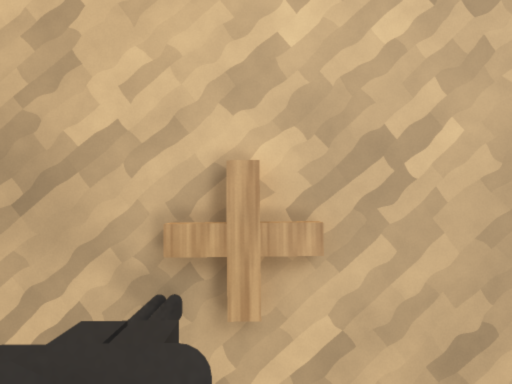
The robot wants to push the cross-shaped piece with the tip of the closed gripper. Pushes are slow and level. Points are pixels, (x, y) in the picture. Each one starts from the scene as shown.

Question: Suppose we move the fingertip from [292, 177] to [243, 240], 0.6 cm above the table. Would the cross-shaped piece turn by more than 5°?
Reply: No

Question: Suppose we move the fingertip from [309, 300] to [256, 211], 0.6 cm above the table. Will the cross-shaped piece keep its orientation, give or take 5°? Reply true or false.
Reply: false

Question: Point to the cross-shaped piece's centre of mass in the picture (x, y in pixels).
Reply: [244, 238]

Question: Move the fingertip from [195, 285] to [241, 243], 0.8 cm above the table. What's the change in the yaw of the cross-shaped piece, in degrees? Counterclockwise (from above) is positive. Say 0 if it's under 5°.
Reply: 0

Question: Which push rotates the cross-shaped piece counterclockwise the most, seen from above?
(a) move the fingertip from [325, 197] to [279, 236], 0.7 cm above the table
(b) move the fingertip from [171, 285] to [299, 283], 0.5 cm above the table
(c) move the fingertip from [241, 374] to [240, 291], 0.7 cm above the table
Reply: (b)

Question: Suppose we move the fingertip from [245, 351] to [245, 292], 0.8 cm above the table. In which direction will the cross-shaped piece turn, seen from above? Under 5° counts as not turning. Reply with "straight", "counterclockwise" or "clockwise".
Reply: straight
